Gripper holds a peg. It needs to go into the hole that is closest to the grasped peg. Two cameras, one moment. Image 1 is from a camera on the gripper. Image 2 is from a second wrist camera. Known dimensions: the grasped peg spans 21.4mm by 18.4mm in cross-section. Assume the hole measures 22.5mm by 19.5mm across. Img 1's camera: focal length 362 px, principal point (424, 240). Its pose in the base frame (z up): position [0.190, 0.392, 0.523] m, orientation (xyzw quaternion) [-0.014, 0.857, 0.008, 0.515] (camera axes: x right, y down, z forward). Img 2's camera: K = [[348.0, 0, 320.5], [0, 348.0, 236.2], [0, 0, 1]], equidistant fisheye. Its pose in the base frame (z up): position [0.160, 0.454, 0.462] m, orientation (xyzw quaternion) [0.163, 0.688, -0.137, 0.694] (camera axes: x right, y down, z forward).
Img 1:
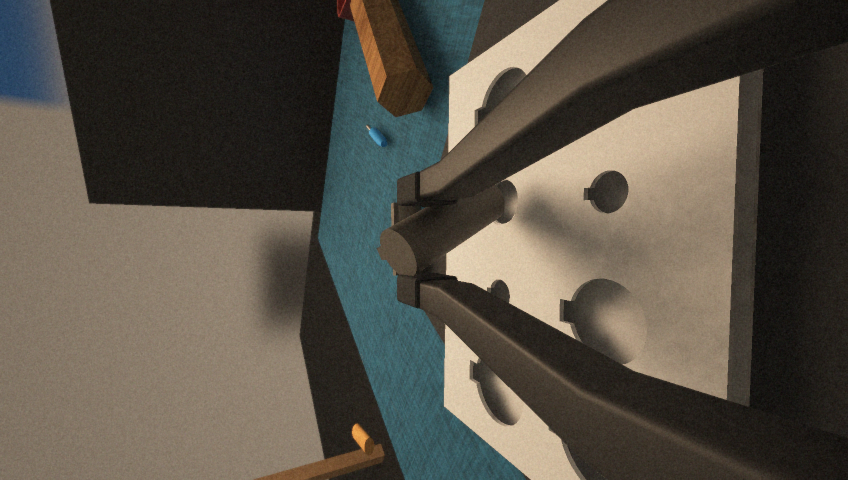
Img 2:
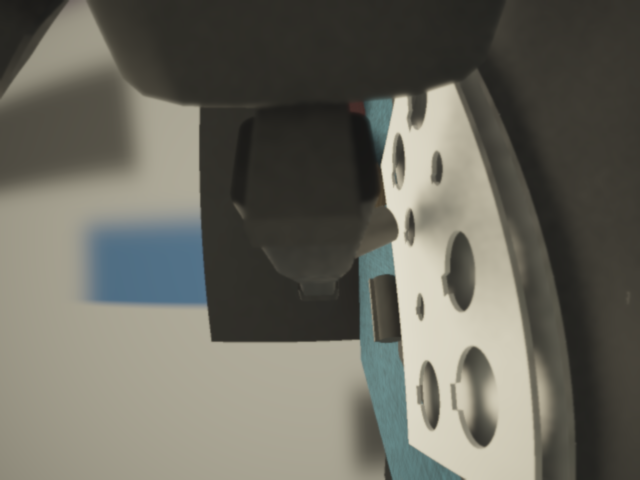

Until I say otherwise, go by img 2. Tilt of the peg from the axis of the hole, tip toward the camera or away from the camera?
Away
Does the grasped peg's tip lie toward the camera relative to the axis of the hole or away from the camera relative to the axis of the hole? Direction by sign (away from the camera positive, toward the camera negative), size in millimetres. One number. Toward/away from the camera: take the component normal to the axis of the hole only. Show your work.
Img 2: tip at (387, 223), hole at (409, 227)
Img 1: tip at (485, 199), hole at (501, 201)
Let g be the gap along the axis, d the offset away from img 2's camera, and s the offset downward in img 2
s ≈ -2.1 mm
In img 2 it looks 11.0 mm out along the axis: 0.97 g + 0.25 d = 11.0
In img 1 it looks 6.4 mm out along the axis: 0.77 g + 0.6 d + 0.22 s = 6.4
Solving: g = 12.5 mm, d = -4.7 mm
Answer: -4.7
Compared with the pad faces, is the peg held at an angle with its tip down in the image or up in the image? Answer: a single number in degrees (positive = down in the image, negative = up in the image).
-26
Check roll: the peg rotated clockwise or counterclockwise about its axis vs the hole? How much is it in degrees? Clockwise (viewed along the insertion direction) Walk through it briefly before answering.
Across its tip, its midline runs from (377, 209) to (396, 238)
Matched to the hole, that would run from (377, 208) to (396, 239)
So it's rolled about 2° counterclockwise
Answer: 2° counterclockwise
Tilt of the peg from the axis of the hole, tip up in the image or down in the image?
Up
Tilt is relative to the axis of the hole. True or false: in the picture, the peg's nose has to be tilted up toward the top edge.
False
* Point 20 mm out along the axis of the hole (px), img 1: (463, 199)
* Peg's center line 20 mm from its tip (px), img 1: (454, 219)
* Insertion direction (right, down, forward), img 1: [0.88, 0.00, 0.47]
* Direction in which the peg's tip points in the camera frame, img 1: [0.70, -0.43, 0.57]
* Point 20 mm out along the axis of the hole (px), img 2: (370, 228)
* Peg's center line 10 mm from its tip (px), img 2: (370, 230)
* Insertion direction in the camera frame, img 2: [1.00, -0.04, 0.00]
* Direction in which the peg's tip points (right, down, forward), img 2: [0.87, -0.34, 0.34]
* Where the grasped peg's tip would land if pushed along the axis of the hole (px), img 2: (411, 222)
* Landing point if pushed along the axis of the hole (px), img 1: (509, 201)
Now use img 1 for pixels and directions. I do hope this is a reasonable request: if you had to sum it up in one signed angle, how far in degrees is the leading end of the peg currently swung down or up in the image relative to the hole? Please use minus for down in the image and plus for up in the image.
+24°
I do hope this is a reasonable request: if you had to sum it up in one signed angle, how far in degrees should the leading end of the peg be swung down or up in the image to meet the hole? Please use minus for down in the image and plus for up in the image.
-24°
